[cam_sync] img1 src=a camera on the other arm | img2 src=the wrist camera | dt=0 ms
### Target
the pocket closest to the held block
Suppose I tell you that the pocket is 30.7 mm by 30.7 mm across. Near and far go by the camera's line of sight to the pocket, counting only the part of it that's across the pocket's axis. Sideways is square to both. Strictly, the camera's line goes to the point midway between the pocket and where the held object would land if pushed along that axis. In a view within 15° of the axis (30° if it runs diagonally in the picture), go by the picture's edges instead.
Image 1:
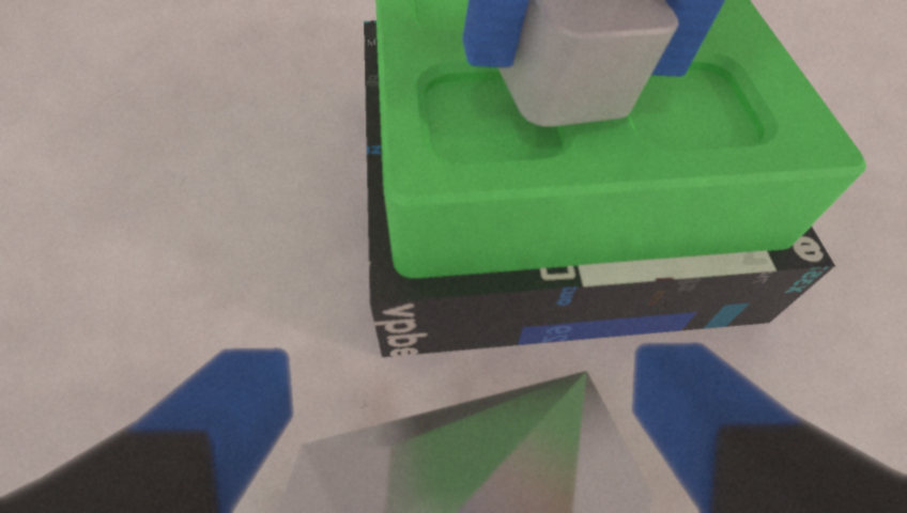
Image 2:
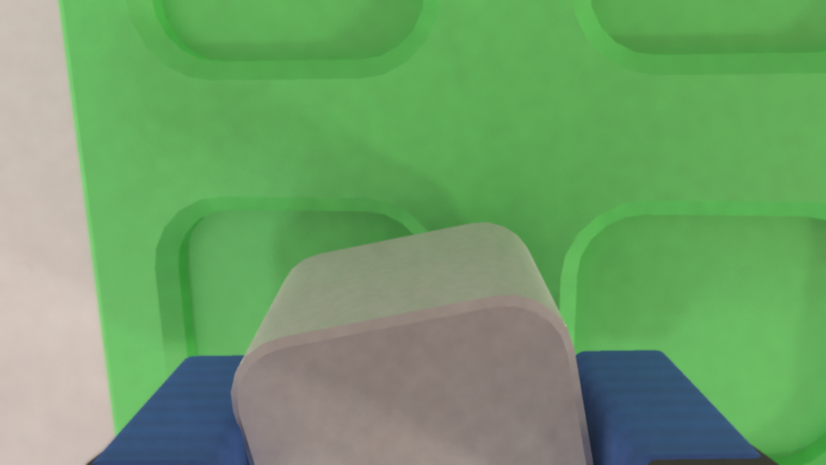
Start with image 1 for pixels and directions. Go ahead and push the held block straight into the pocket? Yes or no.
No. Swing the held block's tail end 7° left, pivoting on its leading end. Turn it 11° clockwise, as seen from its tail end. Shift the held block 14.3 mm left and 5.5 mm towards the camera. Then guide it straight in.
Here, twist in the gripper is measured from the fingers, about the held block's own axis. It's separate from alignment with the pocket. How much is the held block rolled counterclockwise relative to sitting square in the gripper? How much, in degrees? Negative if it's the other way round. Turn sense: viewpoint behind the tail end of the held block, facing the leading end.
11
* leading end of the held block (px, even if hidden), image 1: (560, 82)
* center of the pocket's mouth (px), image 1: (493, 106)
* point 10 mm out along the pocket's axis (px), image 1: (497, 70)
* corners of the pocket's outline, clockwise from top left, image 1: (422, 68), (544, 62), (572, 150), (433, 159)
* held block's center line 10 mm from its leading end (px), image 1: (575, 44)
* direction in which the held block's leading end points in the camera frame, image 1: [-0.14, 0.53, 0.83]
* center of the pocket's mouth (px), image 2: (299, 339)
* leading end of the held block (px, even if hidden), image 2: (421, 353)
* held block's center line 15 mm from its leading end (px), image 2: (422, 425)
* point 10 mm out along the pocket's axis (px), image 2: (273, 375)
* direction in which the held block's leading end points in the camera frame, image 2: [0.01, -0.27, 0.96]
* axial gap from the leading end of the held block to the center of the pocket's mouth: 5.2 mm
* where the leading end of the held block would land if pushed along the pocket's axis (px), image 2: (426, 335)
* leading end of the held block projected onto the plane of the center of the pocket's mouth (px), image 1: (556, 100)
